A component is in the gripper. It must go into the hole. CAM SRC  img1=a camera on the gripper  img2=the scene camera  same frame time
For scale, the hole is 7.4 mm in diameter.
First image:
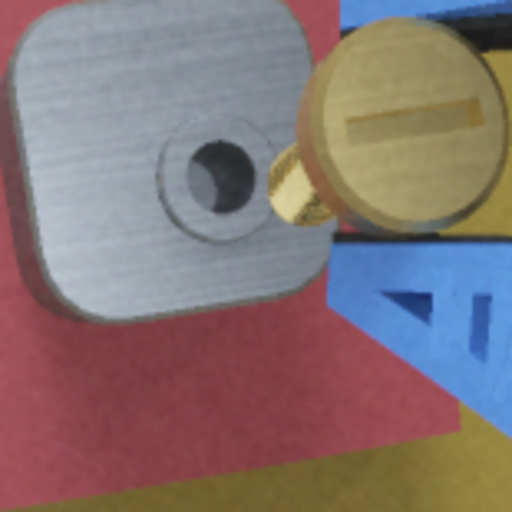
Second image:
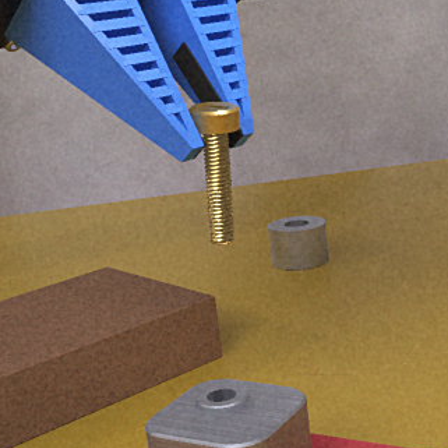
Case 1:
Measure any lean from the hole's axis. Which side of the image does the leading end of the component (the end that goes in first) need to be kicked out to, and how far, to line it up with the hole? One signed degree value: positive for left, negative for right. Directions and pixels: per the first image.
5°
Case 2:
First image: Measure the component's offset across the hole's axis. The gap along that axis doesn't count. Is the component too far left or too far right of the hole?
left
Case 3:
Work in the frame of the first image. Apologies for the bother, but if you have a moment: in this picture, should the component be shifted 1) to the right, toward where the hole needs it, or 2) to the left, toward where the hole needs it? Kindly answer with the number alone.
1
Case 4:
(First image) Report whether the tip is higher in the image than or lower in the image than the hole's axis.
Lower
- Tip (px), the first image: (303, 187)
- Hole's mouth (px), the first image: (221, 177)
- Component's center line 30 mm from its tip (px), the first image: (408, 126)
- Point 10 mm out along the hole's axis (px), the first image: (245, 167)
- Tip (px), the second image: (222, 240)
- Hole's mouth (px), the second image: (221, 395)
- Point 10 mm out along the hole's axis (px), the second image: (216, 357)
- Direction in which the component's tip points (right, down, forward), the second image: [0.02, 0.92, 0.40]
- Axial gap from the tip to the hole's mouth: 3.84 cm
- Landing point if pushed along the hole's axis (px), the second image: (241, 390)
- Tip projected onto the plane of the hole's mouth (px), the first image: (197, 220)
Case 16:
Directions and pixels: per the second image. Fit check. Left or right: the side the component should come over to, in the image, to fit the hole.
Left
